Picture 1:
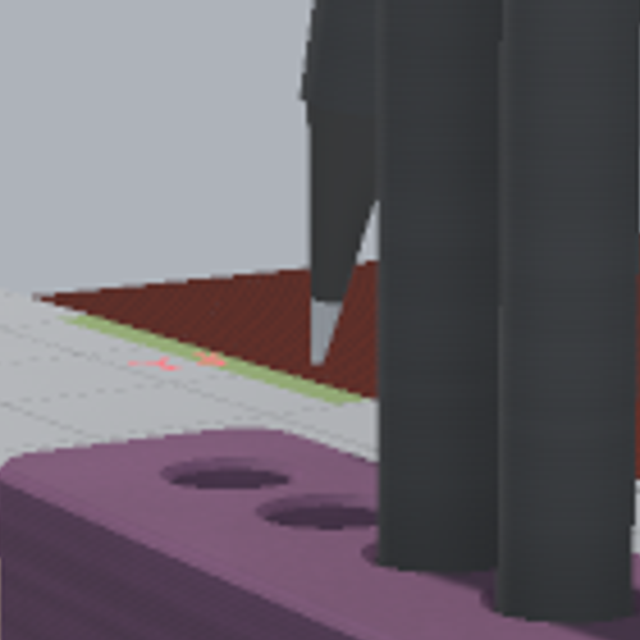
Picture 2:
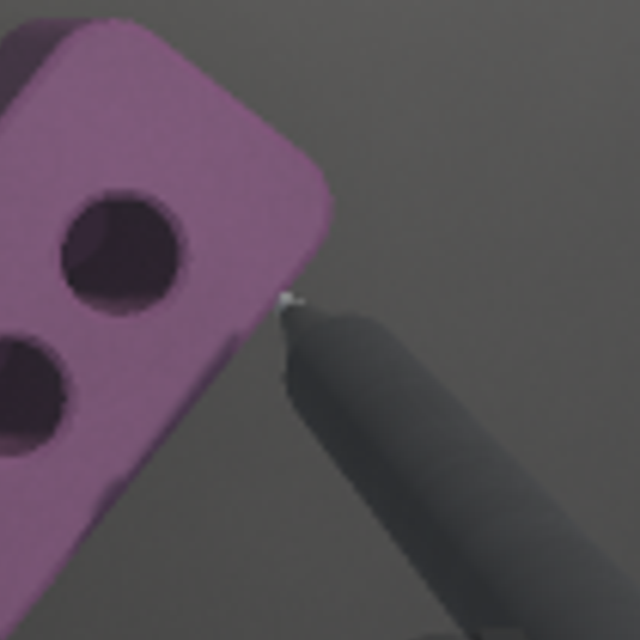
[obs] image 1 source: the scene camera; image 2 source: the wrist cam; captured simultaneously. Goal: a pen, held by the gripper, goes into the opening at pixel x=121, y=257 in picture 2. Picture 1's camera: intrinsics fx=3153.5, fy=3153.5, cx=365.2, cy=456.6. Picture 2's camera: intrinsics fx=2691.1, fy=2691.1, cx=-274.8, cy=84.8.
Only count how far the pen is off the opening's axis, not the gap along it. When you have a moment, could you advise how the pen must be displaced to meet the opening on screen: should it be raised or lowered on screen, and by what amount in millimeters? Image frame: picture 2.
Raised, 2.4 mm
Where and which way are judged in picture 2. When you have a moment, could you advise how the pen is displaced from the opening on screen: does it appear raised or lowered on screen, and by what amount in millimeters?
Lowered, 2.4 mm
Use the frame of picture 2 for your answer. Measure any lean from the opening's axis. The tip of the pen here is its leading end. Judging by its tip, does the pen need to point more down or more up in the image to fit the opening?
down
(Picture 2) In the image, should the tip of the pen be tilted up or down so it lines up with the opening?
down
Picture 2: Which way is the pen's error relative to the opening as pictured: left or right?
Right
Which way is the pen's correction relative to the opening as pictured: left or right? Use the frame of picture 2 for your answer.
Left
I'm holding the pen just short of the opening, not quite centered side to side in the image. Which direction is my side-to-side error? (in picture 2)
Rightward.
